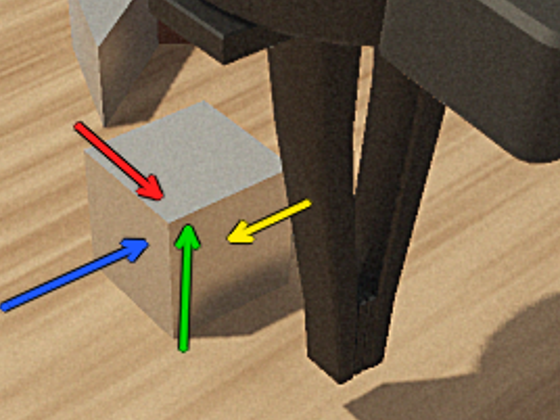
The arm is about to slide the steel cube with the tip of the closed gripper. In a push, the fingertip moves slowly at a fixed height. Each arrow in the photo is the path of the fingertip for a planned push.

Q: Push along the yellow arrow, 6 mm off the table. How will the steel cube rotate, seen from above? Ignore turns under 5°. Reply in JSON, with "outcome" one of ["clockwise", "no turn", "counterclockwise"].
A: {"outcome": "no turn"}
